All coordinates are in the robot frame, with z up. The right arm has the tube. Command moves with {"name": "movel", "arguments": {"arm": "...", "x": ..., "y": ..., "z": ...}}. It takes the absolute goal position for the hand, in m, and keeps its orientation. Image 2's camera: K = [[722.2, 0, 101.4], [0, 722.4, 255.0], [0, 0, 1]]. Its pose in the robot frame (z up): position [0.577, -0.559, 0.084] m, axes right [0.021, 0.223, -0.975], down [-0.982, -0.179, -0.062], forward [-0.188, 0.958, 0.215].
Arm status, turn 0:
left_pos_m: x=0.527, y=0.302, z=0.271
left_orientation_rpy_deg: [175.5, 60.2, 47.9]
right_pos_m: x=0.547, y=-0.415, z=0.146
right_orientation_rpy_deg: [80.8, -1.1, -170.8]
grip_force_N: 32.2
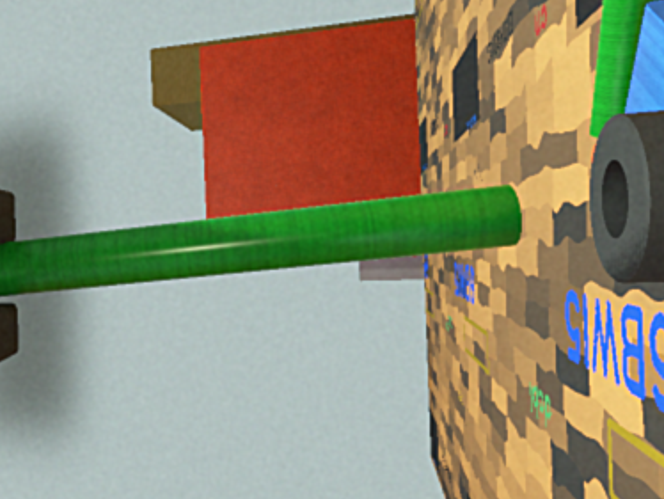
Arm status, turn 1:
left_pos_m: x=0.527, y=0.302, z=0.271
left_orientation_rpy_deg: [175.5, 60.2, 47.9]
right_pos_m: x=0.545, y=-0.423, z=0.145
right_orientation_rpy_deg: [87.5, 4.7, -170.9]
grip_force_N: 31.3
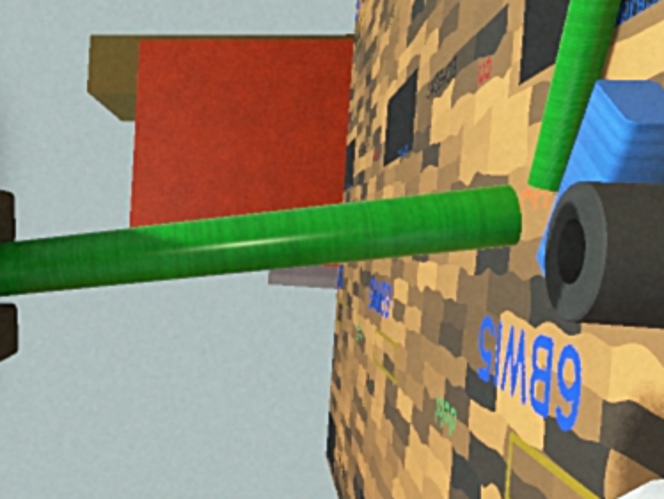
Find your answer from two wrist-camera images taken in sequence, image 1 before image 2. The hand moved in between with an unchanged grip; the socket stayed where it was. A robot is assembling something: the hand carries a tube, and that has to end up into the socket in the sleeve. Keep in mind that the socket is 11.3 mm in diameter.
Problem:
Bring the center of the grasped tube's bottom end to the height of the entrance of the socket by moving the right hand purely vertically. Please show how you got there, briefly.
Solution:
Now at x=0.545, y=-0.423, z=0.145
Move by x=0.000, y=0.000, z=-0.010
x: 0.545 + 0.000 = 0.545
y: -0.423 + 0.000 = -0.423
z: 0.145 - 0.010 = 0.135
So: {"name": "movel", "arguments": {"arm": "right", "x": 0.545, "y": -0.423, "z": 0.135}}
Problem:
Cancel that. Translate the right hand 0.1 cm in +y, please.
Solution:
{"name": "movel", "arguments": {"arm": "right", "x": 0.545, "y": -0.422, "z": 0.145}}
